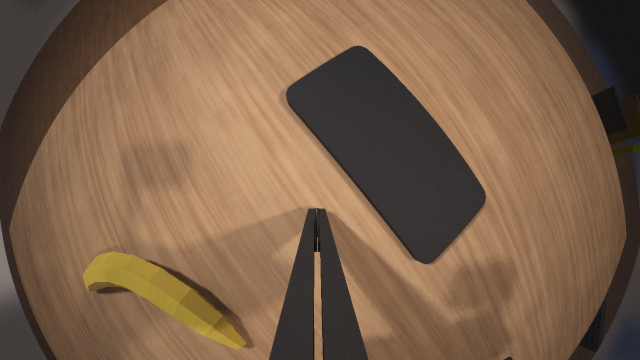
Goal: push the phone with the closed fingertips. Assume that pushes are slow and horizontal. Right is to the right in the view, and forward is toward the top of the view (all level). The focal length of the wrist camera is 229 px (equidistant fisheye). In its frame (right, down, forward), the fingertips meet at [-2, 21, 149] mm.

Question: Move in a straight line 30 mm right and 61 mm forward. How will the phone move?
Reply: It slides, and turns clockwise by about 20° (seen from above).

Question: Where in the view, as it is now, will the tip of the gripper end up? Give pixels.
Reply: [359, 124]
